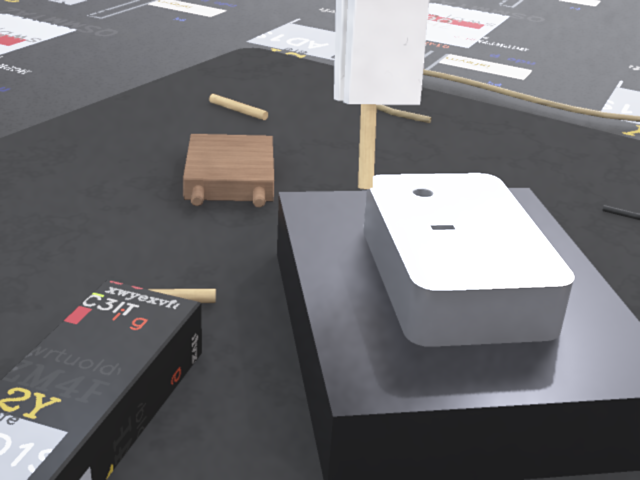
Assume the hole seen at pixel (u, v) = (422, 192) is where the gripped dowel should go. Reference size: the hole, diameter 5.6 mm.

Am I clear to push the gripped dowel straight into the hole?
No. Swing the gripped dowel's top 4° right and 17° towards the camera, pivoting on its lower end. Shift the gripped dowel 15.6 mm right and 7.9 mm away from the camera. Then slide it straight in.
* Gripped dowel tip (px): (365, 187)
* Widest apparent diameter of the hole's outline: 20 px
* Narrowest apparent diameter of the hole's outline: 9 px
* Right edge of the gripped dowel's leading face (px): (373, 188)
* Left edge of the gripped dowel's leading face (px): (358, 187)
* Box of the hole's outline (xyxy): [412, 188, 432, 197]
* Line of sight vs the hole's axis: 64°
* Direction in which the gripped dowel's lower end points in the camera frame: [-0.03, 0.98, 0.21]
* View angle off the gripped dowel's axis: 82°
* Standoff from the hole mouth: 3.4 mm
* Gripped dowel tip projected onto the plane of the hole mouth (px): (364, 199)
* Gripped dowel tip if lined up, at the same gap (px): (424, 181)
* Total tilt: 18°
